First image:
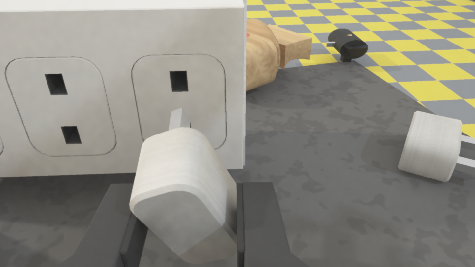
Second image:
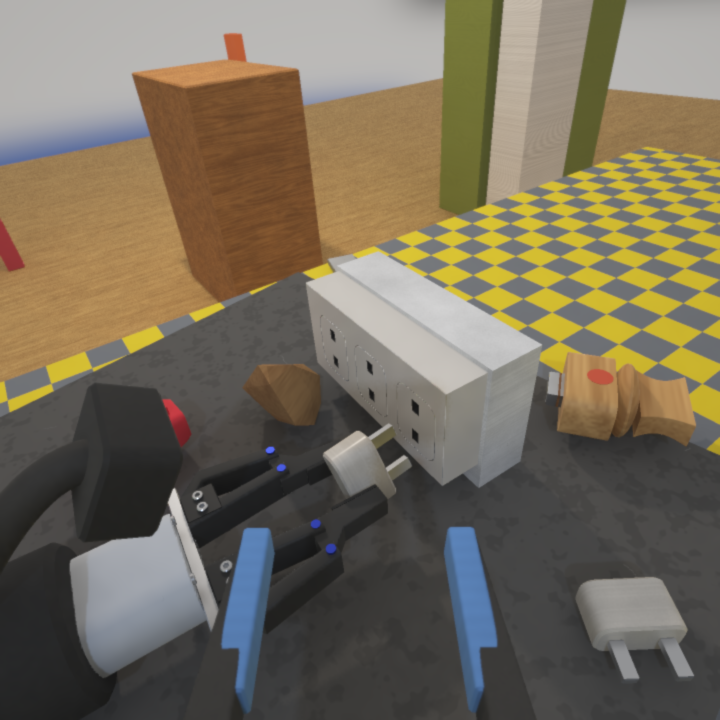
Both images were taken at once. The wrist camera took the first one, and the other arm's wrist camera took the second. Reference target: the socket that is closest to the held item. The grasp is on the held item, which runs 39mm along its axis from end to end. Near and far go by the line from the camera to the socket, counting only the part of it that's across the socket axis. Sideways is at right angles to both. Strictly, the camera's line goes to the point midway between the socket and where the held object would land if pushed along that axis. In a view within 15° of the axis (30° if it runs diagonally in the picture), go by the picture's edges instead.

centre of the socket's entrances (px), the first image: (181, 107)
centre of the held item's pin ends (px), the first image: (195, 136)
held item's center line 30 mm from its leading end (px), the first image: (191, 205)
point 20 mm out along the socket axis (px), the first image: (177, 135)
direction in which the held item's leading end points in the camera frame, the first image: [-0.04, -0.68, 0.73]
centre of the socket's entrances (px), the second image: (415, 422)
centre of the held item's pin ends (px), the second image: (400, 444)
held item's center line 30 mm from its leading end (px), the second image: (355, 476)
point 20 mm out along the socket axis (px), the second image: (386, 437)
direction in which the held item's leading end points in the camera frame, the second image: [0.82, -0.51, 0.28]
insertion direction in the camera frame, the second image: [0.84, -0.37, 0.40]
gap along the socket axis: 1.43 cm
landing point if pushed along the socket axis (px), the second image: (421, 433)
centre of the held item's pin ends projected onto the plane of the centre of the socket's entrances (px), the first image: (197, 116)
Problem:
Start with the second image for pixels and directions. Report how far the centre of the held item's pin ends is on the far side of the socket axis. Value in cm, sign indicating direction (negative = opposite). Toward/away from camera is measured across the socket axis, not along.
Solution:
-0.02
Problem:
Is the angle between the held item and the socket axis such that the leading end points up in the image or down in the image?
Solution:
up
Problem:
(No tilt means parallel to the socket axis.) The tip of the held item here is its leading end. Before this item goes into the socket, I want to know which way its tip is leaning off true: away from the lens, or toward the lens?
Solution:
Toward the lens
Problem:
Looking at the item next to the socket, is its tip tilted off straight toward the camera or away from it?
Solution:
Its tip is tilted off toward the camera.
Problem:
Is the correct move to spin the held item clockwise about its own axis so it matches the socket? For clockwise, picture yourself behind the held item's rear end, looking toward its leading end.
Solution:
yes
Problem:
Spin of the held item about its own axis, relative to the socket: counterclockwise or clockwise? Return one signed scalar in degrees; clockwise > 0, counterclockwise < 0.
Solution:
-22
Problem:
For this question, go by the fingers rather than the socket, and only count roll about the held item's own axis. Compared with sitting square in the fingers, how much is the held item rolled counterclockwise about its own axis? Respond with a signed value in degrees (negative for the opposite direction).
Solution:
22
